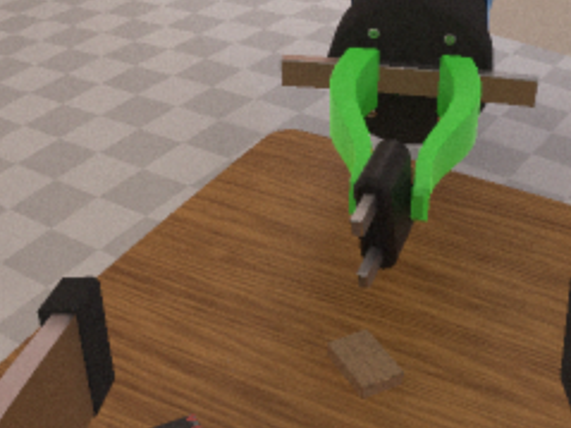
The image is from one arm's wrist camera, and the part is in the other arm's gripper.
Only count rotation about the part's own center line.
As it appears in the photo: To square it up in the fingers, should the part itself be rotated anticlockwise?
No
